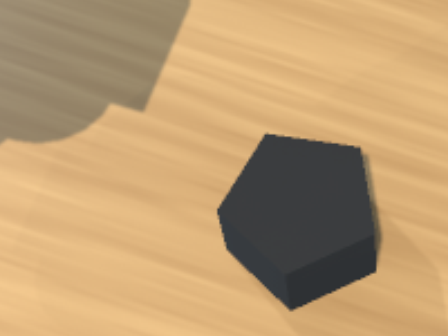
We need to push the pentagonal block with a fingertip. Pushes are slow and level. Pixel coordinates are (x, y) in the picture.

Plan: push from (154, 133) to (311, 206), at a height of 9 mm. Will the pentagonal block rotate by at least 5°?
Yes
